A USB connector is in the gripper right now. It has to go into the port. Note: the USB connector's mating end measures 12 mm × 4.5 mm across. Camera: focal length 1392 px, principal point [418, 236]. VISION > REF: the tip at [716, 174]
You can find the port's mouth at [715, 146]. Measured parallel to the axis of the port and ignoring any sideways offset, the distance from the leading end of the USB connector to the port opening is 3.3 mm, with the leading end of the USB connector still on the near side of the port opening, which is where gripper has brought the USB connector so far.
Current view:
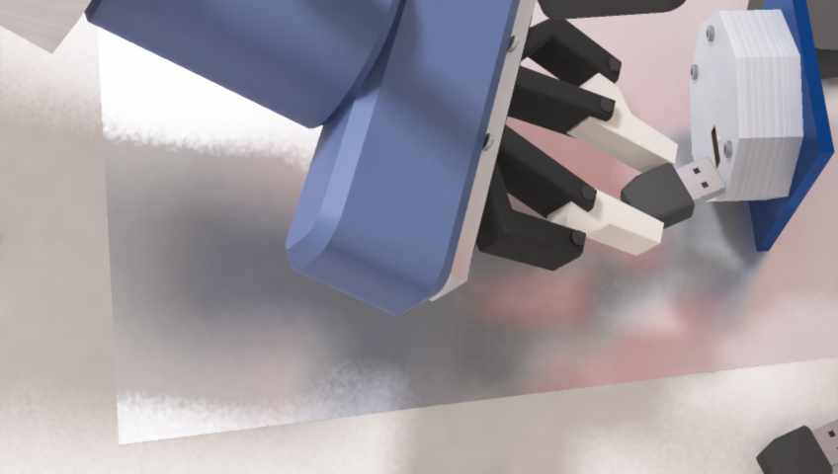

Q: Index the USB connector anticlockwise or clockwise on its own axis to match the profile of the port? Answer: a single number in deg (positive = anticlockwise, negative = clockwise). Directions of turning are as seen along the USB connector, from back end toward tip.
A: -3

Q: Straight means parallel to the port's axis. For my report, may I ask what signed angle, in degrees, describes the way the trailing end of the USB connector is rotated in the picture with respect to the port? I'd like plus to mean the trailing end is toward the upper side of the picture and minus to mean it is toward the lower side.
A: -21°

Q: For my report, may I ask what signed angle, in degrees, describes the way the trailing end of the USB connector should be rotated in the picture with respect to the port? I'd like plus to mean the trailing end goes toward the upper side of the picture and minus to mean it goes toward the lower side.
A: +21°

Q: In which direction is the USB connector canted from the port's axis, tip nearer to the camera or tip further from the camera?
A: further

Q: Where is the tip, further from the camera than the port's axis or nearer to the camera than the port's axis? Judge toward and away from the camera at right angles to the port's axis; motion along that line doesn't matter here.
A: nearer

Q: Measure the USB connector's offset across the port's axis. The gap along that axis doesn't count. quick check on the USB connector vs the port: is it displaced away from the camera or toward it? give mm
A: toward the camera, 12.8 mm

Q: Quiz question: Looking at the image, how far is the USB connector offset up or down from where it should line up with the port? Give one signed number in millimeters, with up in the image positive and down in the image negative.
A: -8.4 mm

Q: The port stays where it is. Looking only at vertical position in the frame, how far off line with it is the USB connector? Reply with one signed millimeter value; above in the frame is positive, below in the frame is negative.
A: -8.4 mm

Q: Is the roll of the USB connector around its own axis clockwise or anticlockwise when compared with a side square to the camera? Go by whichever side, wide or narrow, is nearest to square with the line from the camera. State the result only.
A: anticlockwise
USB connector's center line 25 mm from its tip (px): [642, 205]
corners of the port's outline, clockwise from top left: [714, 125], [720, 161], [716, 168], [711, 132]
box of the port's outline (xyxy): [711, 125, 720, 168]
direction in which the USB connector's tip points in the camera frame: [0.92, -0.39, 0.11]
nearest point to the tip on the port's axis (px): [705, 147]
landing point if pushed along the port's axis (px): [727, 173]
